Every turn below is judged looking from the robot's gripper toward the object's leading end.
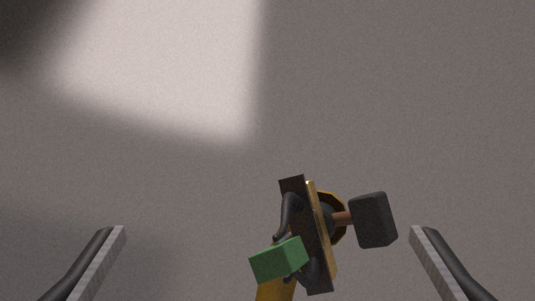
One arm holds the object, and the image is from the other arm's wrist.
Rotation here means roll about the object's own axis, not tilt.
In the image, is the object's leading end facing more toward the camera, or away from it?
toward
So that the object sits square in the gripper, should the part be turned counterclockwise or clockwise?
counterclockwise
